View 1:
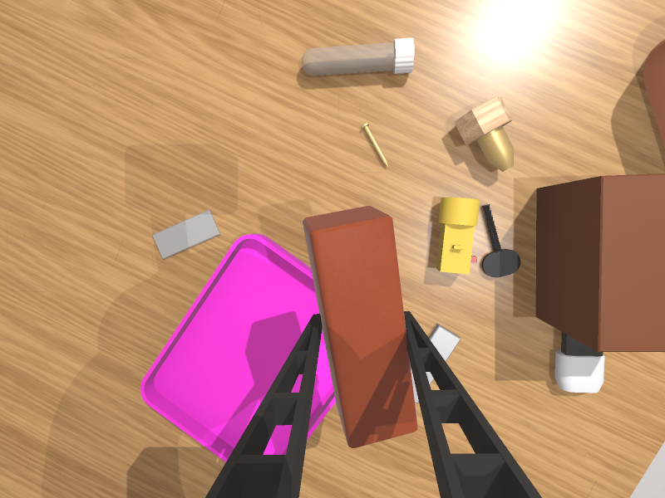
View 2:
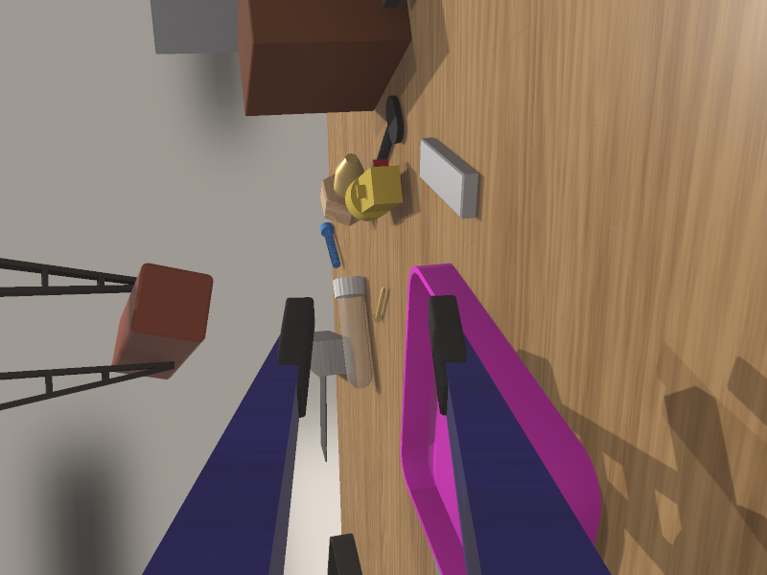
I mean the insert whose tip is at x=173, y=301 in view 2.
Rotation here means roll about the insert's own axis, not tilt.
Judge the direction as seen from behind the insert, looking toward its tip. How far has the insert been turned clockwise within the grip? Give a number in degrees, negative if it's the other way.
-13
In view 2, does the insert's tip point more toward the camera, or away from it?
Toward
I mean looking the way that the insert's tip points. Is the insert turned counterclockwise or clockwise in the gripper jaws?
Counterclockwise
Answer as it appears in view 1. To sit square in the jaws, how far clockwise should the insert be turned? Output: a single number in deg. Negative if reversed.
13
